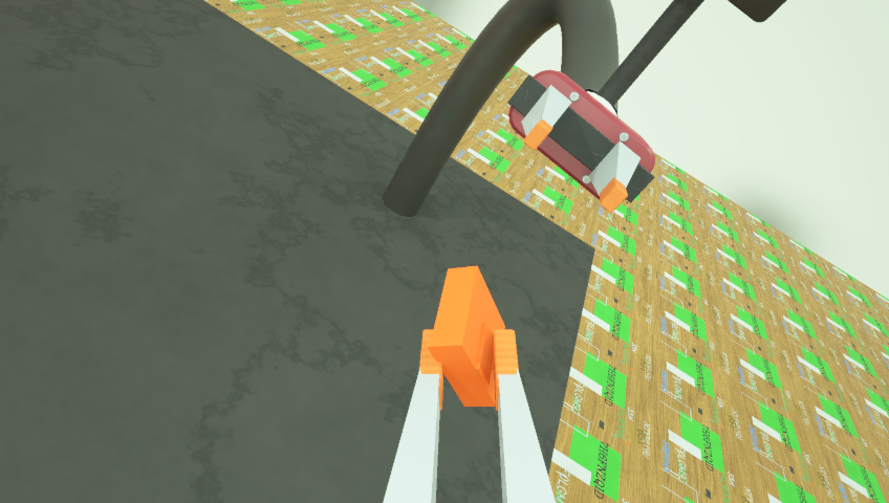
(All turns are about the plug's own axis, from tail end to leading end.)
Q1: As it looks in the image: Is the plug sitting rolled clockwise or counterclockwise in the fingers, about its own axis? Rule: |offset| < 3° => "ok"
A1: counterclockwise
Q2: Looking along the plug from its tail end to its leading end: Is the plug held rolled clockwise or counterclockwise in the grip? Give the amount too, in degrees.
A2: 18.5° counterclockwise
